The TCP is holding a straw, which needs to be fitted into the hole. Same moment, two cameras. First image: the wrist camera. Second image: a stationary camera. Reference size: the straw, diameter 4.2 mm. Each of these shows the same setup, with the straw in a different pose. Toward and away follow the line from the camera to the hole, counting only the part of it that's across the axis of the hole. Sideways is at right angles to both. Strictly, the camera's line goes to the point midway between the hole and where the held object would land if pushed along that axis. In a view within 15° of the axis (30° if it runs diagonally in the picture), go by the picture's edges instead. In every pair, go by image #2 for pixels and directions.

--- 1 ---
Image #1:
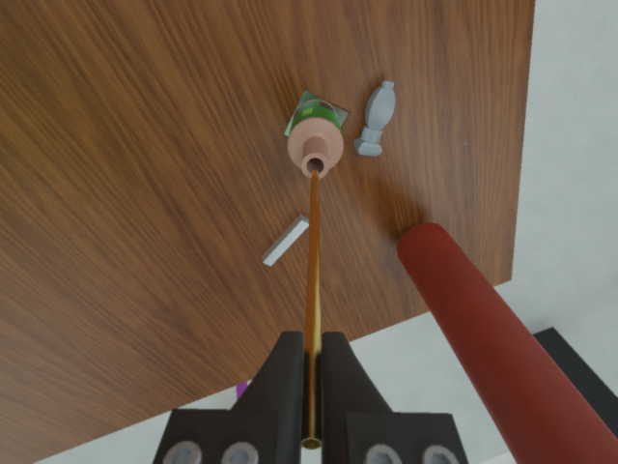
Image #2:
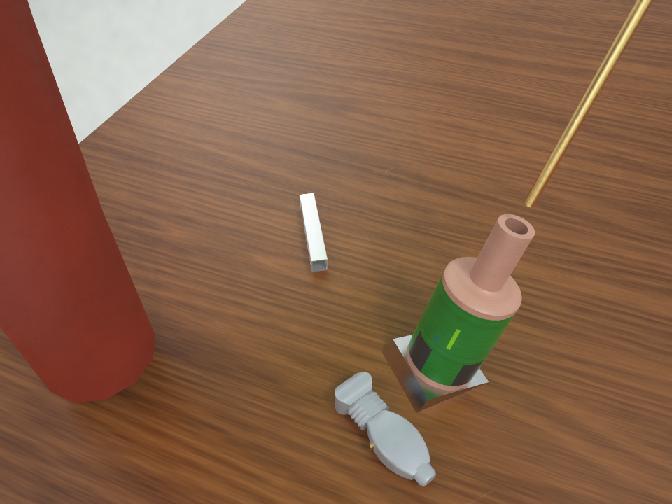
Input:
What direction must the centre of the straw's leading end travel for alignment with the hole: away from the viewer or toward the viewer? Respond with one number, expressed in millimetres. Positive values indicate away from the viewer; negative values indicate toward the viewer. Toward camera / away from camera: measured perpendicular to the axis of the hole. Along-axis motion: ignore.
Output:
0
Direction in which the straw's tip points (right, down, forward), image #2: [-0.22, 0.73, 0.65]

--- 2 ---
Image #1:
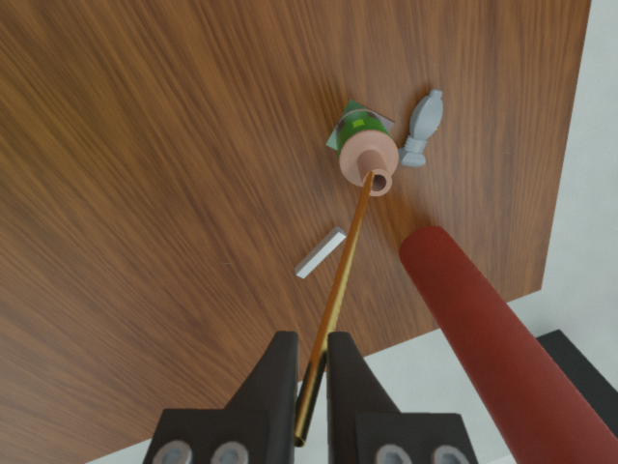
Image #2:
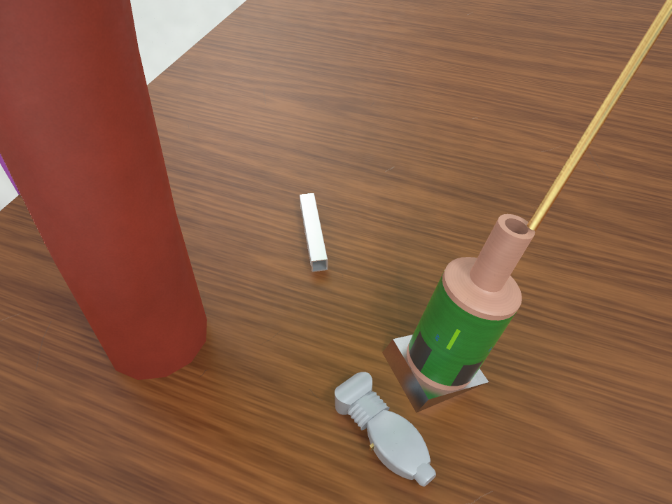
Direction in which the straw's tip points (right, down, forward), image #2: [-0.35, 0.81, 0.48]

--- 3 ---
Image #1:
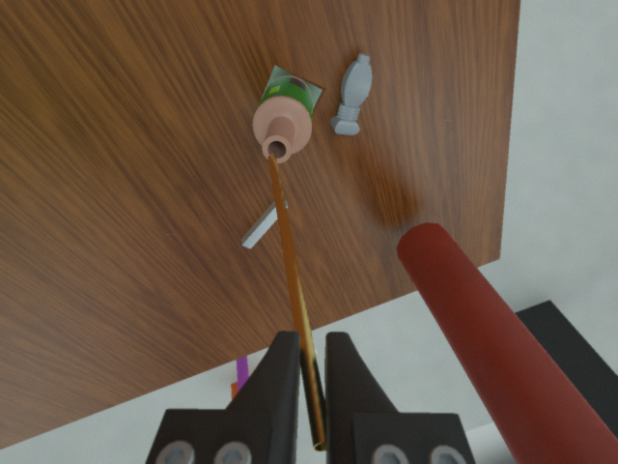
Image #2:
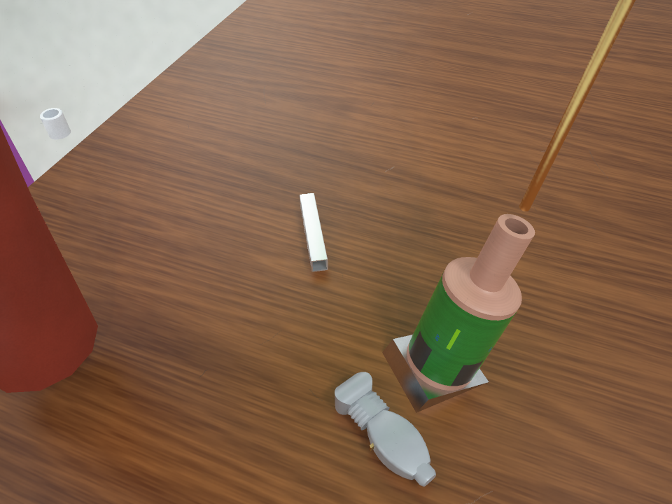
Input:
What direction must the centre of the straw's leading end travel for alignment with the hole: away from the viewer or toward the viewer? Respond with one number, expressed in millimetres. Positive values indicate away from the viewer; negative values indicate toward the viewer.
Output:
-2
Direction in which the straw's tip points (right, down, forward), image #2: [-0.09, 0.65, 0.75]

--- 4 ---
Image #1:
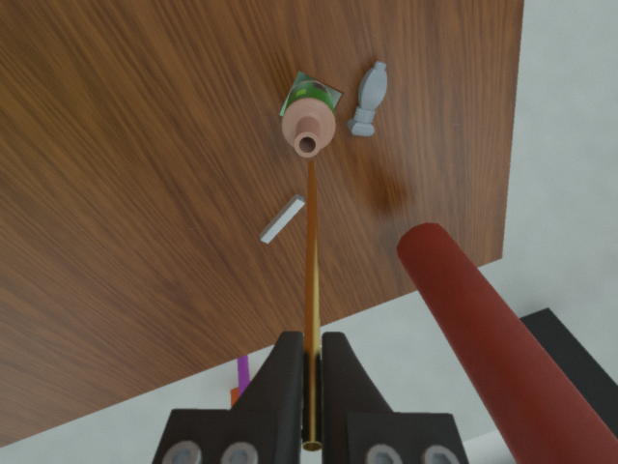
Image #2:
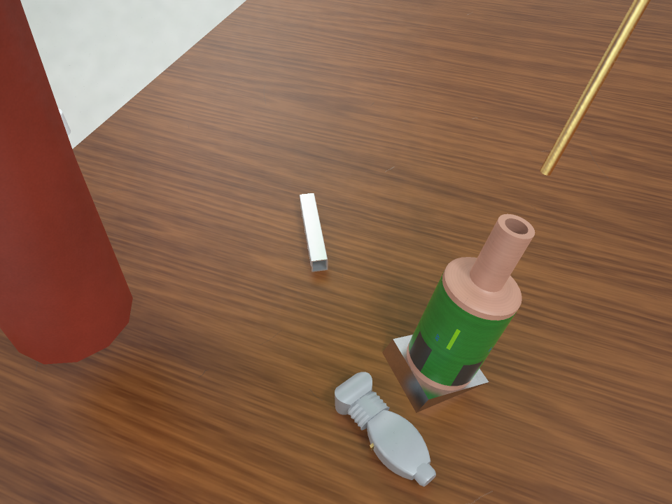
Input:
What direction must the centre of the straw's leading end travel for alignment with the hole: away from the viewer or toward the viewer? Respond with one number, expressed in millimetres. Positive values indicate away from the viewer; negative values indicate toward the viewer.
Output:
3
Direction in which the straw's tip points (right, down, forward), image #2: [-0.21, 0.72, 0.66]

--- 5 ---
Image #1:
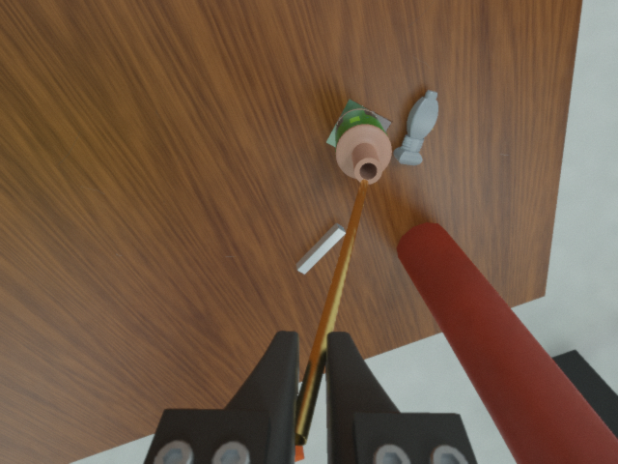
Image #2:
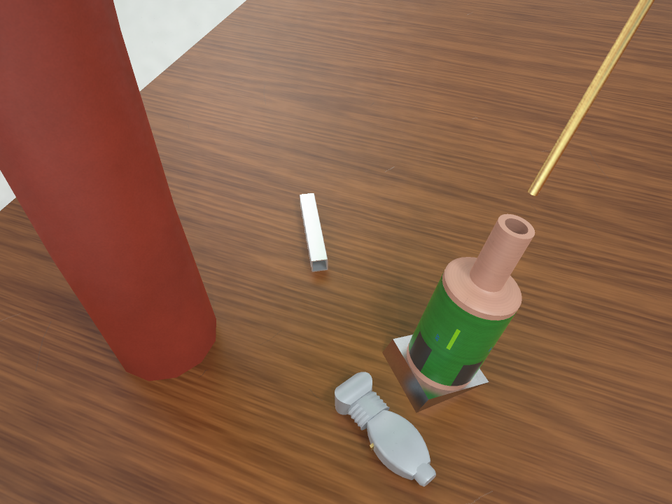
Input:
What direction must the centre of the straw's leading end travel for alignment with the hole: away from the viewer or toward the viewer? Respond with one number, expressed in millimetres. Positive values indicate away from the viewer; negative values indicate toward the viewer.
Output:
-3
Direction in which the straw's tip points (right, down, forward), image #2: [-0.31, 0.79, 0.53]

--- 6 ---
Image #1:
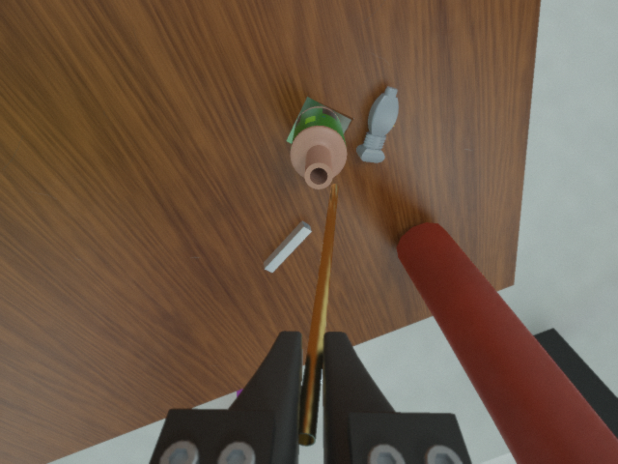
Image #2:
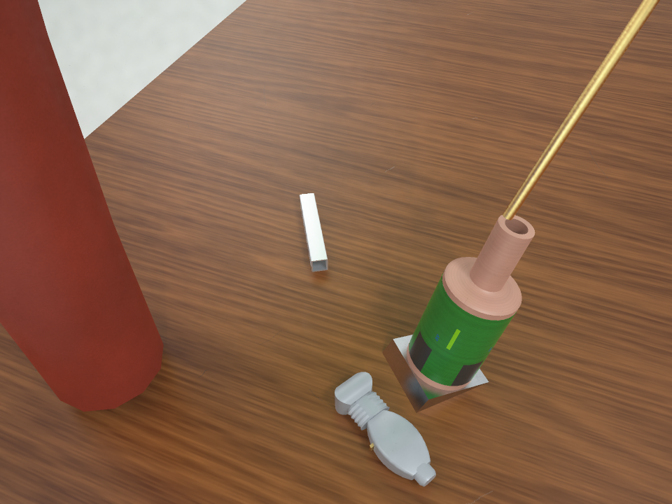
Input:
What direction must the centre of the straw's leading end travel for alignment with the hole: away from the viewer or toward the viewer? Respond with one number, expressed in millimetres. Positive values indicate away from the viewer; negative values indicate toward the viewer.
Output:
8
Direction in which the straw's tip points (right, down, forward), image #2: [-0.32, 0.72, 0.61]
